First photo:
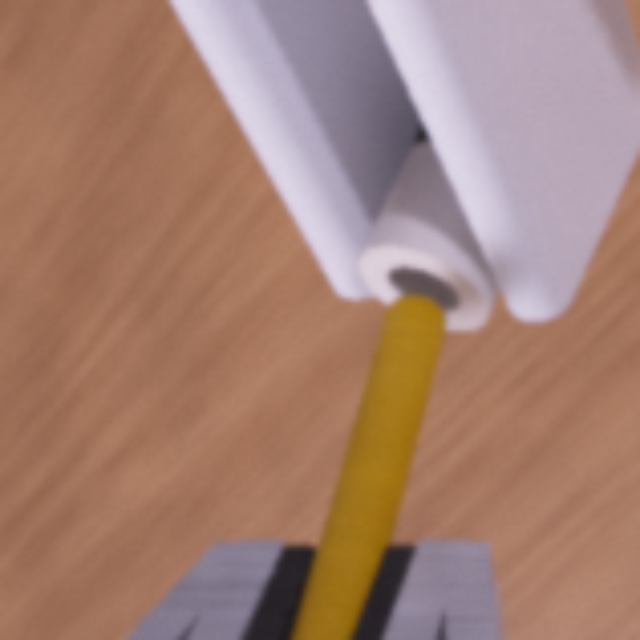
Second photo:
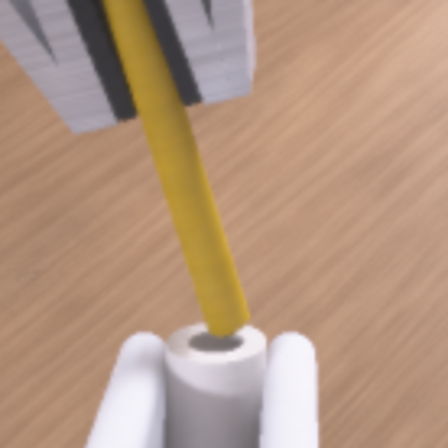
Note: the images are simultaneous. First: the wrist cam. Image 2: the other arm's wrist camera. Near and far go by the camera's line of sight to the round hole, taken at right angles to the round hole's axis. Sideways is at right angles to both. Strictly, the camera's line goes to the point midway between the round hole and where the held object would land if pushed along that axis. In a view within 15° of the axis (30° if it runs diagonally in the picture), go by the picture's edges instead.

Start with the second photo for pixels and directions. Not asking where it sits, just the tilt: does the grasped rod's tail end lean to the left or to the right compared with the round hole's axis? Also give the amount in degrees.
17° left
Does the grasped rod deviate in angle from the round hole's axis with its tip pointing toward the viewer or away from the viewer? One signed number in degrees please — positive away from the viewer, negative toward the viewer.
+13
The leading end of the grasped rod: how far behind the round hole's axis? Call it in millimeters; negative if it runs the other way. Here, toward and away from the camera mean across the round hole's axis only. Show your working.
The second photo: tip at [229, 324], round hole at [216, 341]
The first photo: tip at [417, 315], round hole at [423, 289]
Let g be the gap along the axis, d the offset away from the second photo's camera, and s the offset to the right in the second photo
s ≈ 1.2 mm
In the second photo it looks 1.4 mm out along the axis: 0.93 g + 0.36 d = 1.4
In the first photo it looks 0.3 mm across the axis (right is positive): 0.63 d - 0.78 s = 0.3
Solving: g = 0.7 mm, d = 2.0 mm
Final answer: +2.0
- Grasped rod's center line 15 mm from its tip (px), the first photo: [375, 469]
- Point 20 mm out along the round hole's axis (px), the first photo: [312, 545]
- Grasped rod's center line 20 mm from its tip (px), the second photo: [167, 128]
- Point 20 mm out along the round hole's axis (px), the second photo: [219, 117]
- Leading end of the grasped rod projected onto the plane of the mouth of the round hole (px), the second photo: [229, 332]
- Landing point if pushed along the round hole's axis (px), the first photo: [421, 306]
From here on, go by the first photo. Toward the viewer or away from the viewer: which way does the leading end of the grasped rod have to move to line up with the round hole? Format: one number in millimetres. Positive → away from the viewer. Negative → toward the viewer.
-2.2
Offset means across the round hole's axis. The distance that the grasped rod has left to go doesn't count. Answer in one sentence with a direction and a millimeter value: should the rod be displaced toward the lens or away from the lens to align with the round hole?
It should be displaced 2.2 mm toward the lens.
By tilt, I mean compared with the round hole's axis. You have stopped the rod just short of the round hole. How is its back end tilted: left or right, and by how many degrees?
Right, 5°
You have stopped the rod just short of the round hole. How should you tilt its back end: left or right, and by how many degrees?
Left, 5°
